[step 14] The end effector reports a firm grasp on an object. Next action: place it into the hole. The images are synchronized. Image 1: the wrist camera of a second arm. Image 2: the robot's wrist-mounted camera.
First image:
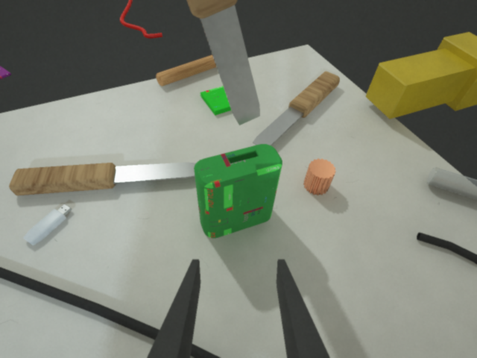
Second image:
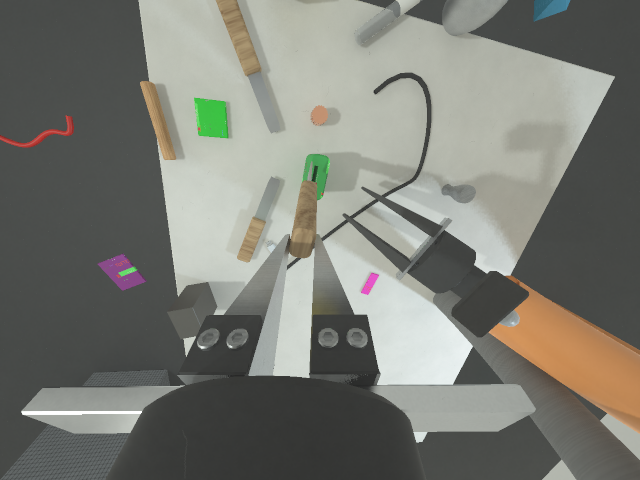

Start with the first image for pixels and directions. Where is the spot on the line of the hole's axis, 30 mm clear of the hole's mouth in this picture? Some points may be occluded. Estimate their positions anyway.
(245, 119)

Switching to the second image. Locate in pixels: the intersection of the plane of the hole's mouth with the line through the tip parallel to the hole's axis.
(308, 166)

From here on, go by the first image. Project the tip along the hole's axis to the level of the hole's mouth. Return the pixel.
(247, 144)

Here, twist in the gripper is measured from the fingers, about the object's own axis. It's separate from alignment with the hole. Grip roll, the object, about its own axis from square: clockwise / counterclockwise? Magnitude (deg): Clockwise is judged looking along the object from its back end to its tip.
clockwise, 15°

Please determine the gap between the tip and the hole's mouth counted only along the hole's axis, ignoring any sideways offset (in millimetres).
19.8 mm

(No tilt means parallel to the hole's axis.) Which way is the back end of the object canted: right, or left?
It's canted left.

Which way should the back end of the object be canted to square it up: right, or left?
It should be canted right.

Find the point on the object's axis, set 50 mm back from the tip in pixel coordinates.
(225, 41)

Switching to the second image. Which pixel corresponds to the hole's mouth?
(315, 173)

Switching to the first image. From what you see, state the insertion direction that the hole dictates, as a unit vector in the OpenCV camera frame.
[-0.03, 0.63, 0.78]

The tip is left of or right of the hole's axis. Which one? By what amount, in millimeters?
right, 2.1 mm

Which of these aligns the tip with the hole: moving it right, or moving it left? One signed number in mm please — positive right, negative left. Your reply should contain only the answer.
-2.1

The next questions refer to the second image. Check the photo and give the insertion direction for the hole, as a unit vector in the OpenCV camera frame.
[-0.15, -0.38, 0.91]

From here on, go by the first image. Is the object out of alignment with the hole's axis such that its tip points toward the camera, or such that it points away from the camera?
away

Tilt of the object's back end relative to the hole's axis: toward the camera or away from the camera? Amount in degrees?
toward, 2°

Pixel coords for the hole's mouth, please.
(243, 156)

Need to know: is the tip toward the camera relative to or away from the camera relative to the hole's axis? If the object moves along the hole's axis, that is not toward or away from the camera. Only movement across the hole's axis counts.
away

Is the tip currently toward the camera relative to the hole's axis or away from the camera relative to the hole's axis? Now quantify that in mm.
away, 11.2 mm

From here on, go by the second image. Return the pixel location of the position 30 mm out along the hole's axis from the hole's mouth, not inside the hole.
(318, 176)

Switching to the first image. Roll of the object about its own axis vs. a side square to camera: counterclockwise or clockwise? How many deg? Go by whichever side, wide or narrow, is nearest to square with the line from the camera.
counterclockwise, 10°

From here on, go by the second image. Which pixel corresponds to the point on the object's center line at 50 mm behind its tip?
(308, 185)

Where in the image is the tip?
(310, 167)

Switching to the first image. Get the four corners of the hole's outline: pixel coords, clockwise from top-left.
(228, 158), (255, 150), (258, 155), (230, 163)

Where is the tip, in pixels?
(249, 120)
